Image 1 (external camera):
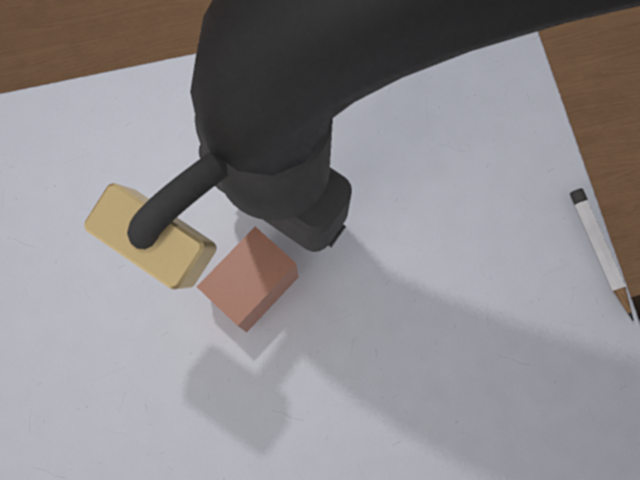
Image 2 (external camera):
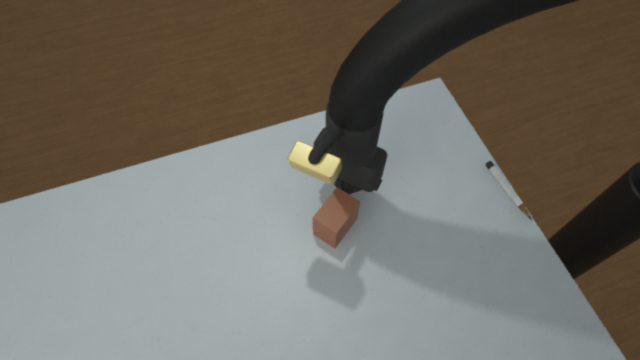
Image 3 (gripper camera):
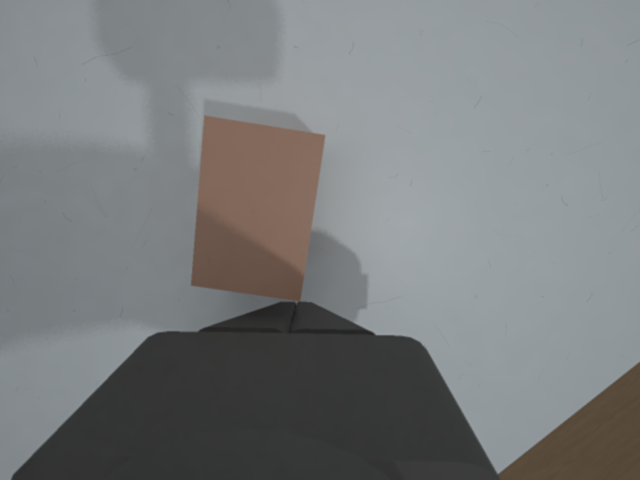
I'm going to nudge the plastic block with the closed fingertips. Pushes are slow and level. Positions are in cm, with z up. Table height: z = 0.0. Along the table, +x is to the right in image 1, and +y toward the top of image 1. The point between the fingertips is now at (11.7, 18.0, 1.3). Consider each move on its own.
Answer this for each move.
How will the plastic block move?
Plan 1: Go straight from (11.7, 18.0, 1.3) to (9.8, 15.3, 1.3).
It slides, and turns counterclockwise by about 10° (seen from above).
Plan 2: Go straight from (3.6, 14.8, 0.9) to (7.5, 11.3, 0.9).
It slides, and turns counterclockwise by about 60° (seen from above).
